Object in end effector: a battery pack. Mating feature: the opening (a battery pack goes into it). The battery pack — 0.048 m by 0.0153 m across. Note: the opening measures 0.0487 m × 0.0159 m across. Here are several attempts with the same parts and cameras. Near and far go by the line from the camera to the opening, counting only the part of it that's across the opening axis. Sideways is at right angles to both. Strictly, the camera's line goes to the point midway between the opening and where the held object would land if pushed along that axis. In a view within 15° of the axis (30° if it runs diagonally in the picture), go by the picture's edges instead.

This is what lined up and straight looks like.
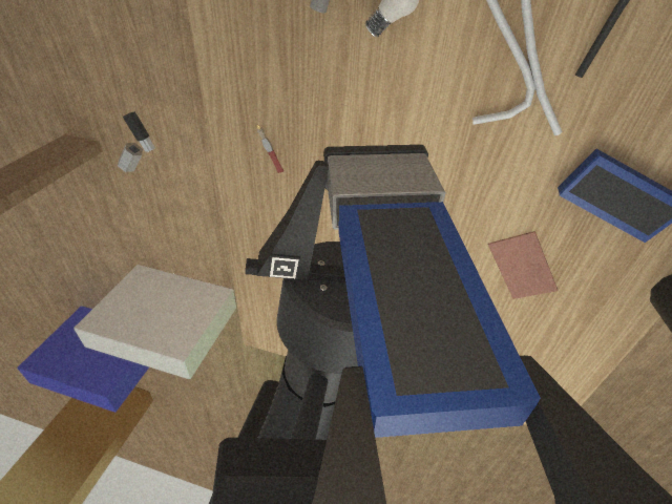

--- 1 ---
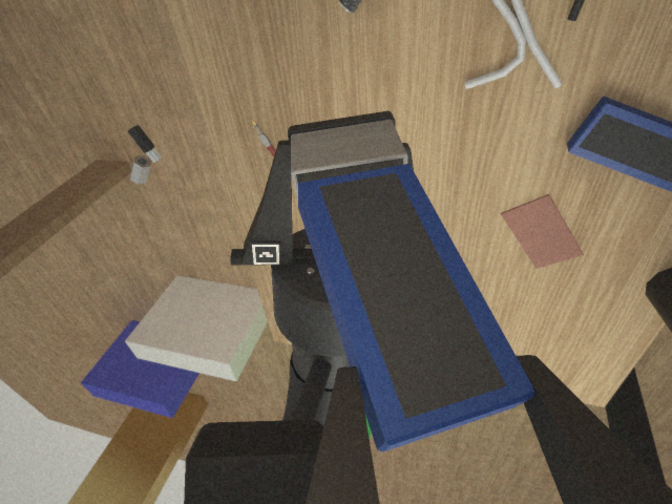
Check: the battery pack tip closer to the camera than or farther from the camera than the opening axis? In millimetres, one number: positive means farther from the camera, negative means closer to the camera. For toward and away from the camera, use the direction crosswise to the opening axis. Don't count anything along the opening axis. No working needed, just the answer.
-8

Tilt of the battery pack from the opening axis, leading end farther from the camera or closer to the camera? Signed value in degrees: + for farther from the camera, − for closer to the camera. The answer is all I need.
-18

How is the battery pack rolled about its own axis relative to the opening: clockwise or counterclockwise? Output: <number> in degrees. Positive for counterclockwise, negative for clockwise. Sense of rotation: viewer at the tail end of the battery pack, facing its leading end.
-8

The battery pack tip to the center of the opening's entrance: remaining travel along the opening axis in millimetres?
14 mm

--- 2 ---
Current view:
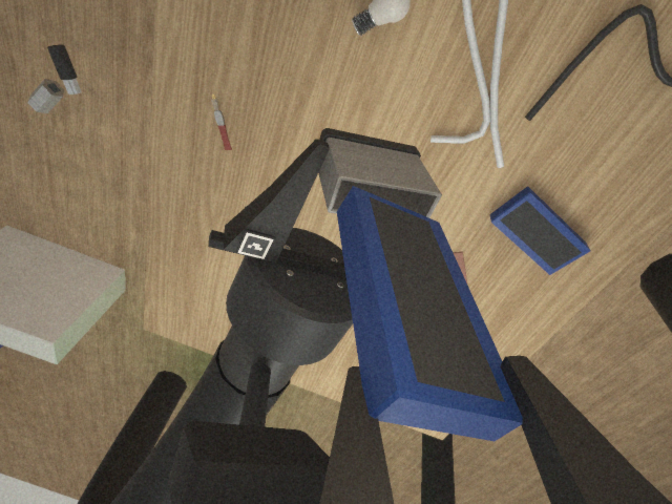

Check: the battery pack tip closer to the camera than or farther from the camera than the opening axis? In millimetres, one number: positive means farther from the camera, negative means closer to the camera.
+3

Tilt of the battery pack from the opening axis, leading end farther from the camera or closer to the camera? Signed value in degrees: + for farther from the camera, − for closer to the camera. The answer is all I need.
+3

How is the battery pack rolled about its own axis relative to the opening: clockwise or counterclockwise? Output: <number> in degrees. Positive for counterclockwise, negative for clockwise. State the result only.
-12

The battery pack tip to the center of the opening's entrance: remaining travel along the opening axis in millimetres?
6 mm

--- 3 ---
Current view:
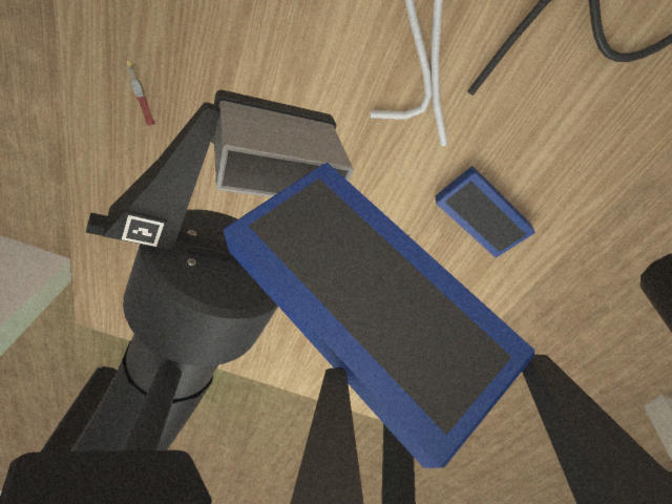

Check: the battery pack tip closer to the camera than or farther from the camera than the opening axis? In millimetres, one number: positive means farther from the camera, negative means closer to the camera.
0

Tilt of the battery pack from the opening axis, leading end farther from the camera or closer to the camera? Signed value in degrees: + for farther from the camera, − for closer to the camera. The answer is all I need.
-20

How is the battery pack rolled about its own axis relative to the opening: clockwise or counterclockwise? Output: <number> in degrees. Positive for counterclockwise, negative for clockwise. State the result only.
+22

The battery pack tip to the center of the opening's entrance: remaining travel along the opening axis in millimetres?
14 mm

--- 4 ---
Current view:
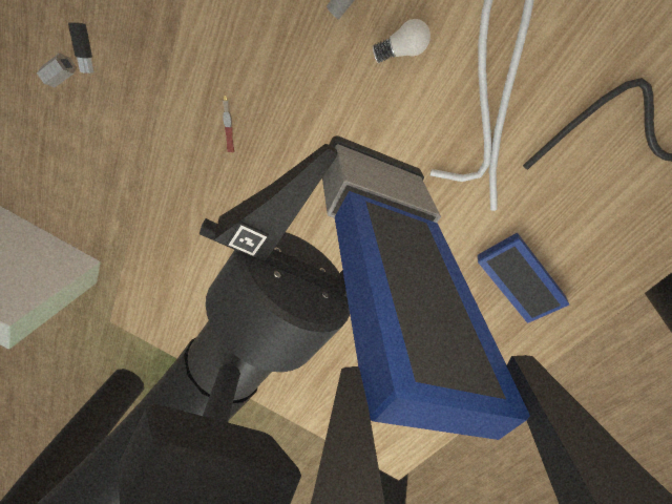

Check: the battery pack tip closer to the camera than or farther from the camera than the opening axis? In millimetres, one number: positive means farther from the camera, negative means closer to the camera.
0

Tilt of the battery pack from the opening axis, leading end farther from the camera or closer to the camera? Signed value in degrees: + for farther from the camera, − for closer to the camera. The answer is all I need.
0

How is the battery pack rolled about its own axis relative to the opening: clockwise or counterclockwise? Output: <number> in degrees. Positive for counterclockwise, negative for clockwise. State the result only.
-1

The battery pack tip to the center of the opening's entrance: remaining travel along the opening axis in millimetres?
2 mm

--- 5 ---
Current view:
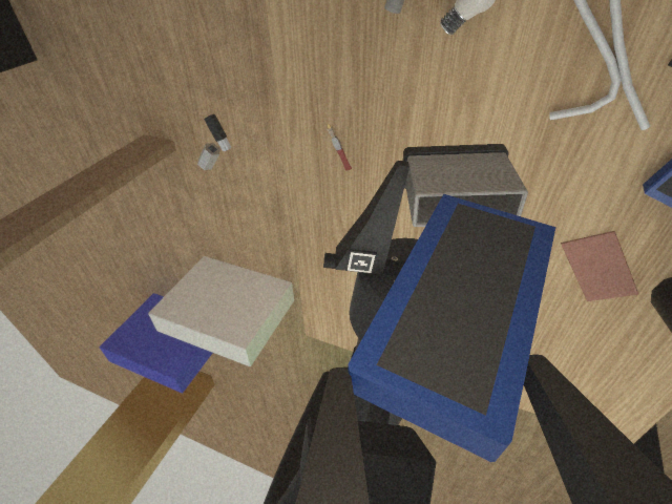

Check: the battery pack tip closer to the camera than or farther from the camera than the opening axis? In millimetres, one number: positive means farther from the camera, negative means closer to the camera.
-2

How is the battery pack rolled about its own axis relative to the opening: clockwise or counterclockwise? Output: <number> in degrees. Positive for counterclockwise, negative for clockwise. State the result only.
-5

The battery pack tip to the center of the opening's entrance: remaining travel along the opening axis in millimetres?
17 mm

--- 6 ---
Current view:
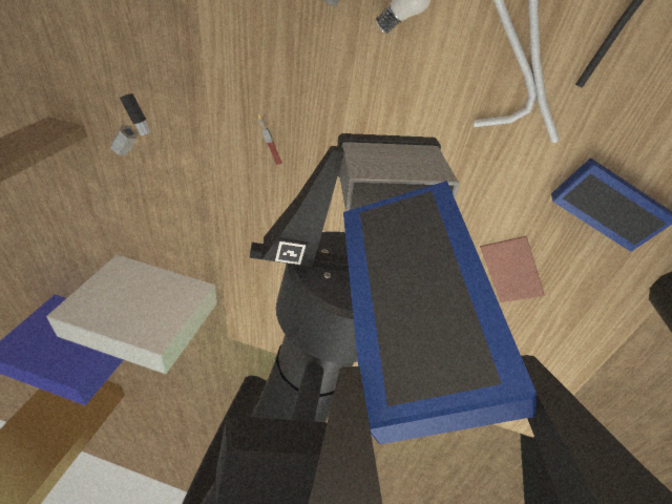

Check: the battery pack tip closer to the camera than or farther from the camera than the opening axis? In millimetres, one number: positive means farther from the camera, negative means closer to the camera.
-3

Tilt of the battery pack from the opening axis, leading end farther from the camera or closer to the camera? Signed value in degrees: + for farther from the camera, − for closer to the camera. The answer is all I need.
-2

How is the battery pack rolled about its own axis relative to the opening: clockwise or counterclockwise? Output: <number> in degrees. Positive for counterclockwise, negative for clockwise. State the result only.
+24

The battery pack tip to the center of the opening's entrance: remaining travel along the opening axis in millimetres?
9 mm
